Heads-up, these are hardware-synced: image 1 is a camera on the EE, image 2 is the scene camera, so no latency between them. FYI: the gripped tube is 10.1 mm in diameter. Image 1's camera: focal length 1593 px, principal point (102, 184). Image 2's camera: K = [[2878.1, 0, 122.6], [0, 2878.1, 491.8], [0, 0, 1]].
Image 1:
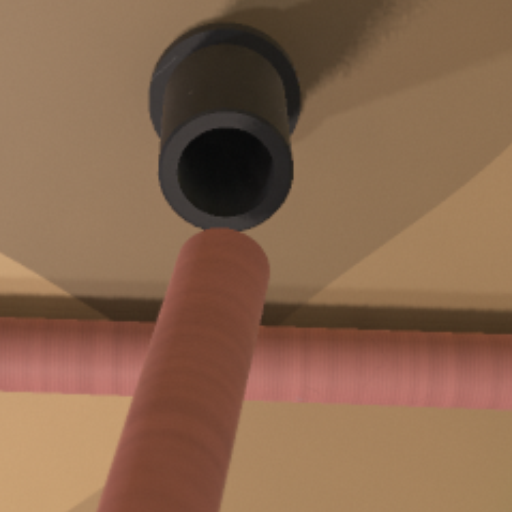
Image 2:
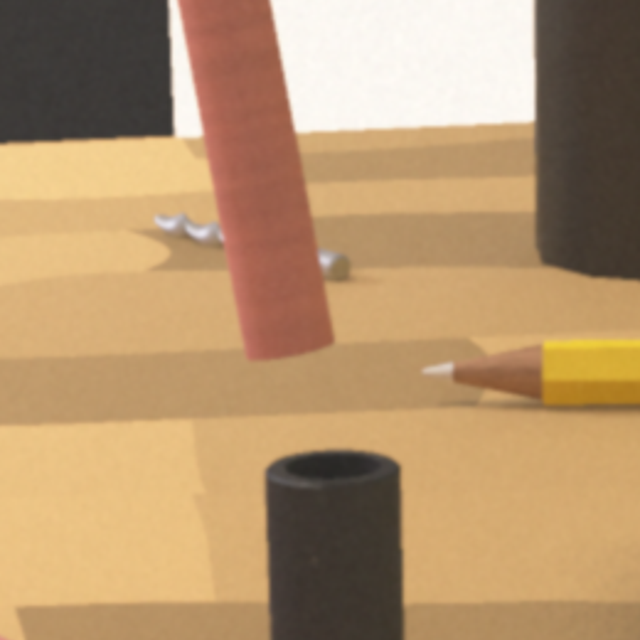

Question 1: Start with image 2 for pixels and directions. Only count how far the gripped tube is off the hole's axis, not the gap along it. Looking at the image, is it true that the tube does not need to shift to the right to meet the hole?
No

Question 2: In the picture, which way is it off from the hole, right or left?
left

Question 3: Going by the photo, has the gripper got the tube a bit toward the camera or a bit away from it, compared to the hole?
A bit toward the camera, 3.0 mm.

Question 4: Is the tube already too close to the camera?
Yes

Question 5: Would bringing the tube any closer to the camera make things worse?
Yes

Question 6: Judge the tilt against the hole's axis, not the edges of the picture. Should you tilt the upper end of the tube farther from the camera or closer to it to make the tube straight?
closer

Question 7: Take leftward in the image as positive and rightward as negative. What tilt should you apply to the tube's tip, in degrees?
8.9°

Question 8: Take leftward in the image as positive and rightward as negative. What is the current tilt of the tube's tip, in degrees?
-8.9°
